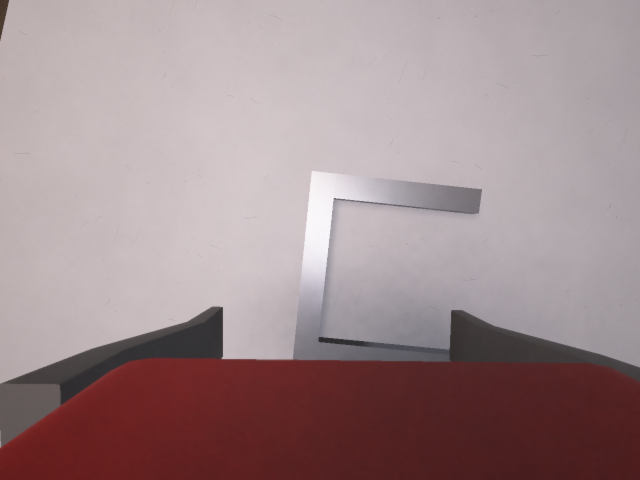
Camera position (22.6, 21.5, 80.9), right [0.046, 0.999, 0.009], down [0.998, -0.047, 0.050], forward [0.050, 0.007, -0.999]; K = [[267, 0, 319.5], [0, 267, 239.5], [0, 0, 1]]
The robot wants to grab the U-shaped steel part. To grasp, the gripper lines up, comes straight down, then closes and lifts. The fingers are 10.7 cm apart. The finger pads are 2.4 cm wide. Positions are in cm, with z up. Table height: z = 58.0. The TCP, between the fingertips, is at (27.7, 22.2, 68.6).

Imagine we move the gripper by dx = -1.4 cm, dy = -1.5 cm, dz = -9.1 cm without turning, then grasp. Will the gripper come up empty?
Yes.
